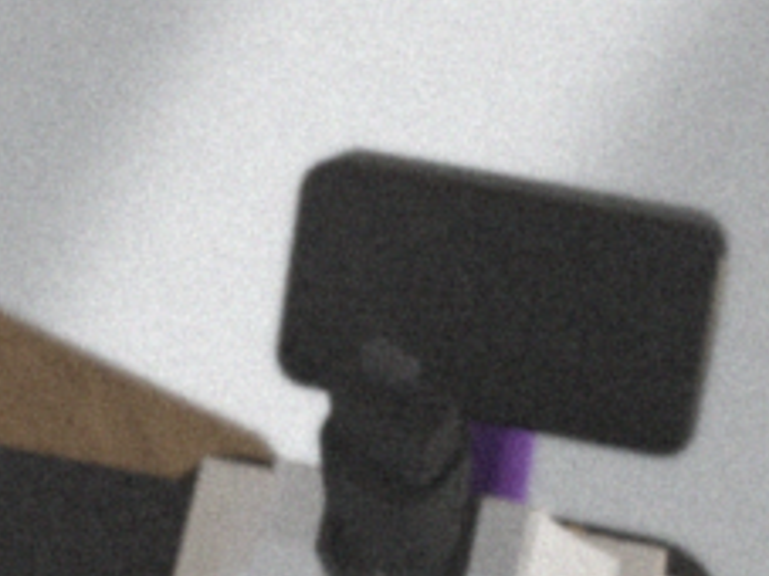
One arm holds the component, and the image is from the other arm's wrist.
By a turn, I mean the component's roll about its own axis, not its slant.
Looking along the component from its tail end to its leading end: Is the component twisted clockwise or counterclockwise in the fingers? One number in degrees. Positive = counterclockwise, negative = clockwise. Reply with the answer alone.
24

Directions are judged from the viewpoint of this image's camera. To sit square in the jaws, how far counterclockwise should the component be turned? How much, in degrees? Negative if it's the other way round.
24

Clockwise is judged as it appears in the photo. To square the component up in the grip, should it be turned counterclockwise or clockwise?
Counterclockwise
